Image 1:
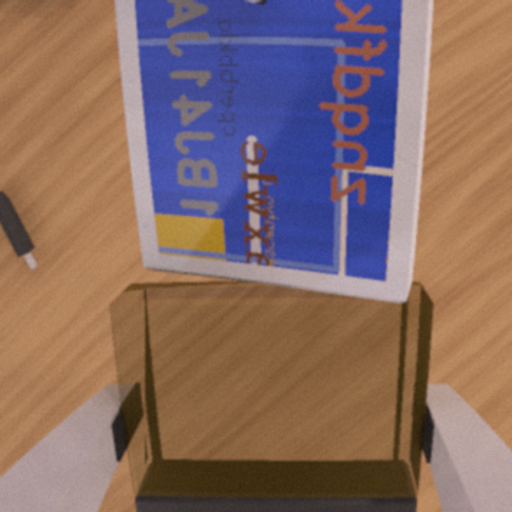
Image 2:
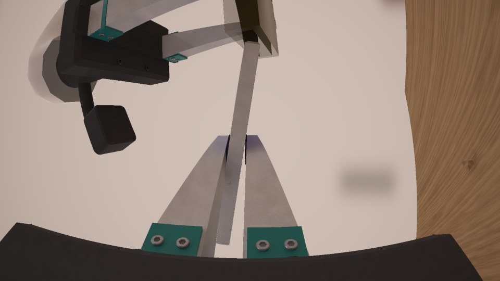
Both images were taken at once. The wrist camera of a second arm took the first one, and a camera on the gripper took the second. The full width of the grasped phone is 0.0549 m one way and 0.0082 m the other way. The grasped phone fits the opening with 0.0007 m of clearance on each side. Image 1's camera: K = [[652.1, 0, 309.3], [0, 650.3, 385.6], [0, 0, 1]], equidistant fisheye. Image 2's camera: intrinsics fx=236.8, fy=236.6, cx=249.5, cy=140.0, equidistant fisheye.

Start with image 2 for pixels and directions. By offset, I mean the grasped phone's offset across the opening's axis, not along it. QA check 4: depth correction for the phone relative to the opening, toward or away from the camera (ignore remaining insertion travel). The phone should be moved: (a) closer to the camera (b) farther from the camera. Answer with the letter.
a
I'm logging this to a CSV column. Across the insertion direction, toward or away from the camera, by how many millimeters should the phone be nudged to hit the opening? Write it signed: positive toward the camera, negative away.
1
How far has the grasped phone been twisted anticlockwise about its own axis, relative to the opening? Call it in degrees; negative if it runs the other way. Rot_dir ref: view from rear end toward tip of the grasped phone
-15
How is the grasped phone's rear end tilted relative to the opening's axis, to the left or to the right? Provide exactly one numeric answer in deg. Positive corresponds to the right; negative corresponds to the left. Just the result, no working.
-14
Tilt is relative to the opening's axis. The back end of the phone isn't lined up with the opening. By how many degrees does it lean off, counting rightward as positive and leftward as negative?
-14°
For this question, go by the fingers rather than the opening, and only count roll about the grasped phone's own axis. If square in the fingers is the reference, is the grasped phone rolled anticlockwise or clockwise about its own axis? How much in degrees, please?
0 degrees
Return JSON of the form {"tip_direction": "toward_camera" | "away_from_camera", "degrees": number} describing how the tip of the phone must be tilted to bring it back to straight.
{"tip_direction": "away_from_camera", "degrees": 3}
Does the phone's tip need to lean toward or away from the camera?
It needs to lean away from the camera.
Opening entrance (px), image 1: x=271, y=291
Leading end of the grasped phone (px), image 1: x=273, y=278
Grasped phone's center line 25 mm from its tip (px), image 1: x=270, y=161
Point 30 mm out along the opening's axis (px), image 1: x=269, y=148
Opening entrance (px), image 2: x=256, y=45
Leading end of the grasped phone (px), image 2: x=252, y=52
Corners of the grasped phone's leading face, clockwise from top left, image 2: x=248, y=40, x=257, y=42, x=255, y=60, x=249, y=59
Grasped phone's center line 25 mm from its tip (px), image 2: x=246, y=90
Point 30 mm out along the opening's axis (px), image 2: x=261, y=91
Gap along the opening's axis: 0.4 cm
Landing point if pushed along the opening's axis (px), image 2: x=252, y=46
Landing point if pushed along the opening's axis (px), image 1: x=274, y=295
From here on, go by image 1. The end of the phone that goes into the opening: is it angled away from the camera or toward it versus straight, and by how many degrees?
Away from the camera, 14°
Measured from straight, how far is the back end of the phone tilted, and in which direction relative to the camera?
14°, toward the camera
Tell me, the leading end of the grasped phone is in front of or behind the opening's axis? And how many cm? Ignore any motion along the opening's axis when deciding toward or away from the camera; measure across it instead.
0.3 cm in front
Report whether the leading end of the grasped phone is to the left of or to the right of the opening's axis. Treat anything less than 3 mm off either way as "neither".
neither
